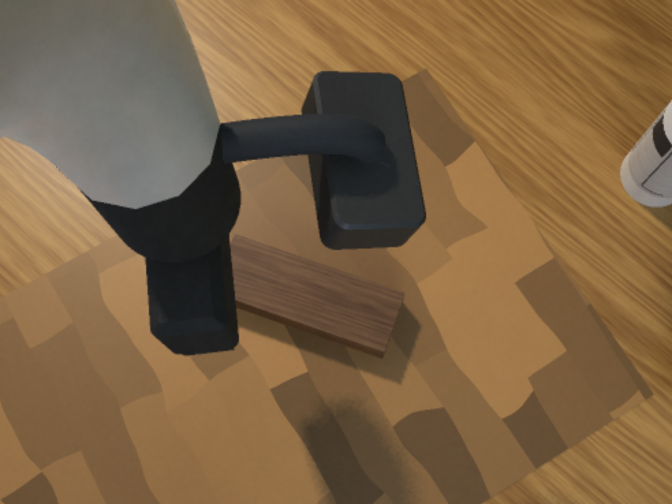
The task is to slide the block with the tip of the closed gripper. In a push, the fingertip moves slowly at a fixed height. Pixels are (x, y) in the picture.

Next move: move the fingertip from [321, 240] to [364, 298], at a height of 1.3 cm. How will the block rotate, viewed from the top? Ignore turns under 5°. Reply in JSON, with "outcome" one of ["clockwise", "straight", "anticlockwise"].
{"outcome": "clockwise"}
